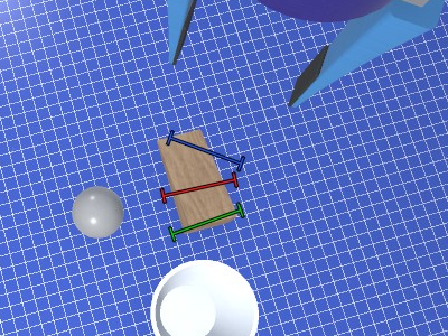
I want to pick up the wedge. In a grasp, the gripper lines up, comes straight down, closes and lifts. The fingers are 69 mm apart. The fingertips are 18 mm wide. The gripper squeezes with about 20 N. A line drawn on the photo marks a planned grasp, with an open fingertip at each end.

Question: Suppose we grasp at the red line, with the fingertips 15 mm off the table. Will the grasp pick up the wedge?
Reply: Yes.
